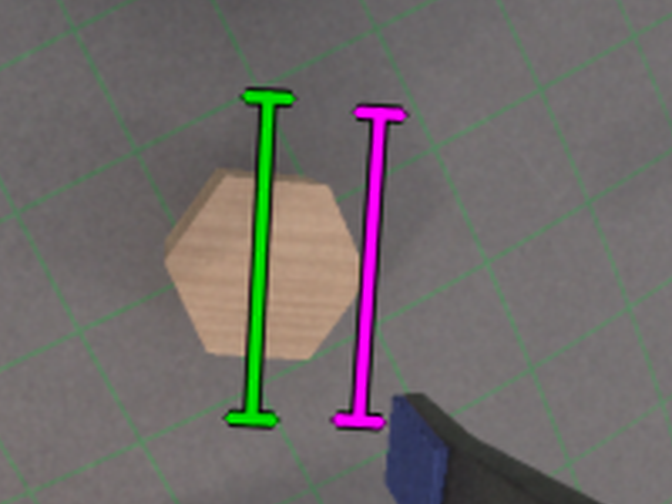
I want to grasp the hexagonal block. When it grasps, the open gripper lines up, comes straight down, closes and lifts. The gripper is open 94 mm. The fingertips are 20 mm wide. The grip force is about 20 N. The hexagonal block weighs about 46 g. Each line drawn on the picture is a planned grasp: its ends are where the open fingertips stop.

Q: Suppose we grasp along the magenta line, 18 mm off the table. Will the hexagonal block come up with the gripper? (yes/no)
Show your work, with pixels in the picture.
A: Open fingertips: [358, 421] and [380, 113]
Way in: clear.
The fingers overlap it by 20 mm from their tips.
They only catch its edge, so the first finger pushes it aside.
Answer: no
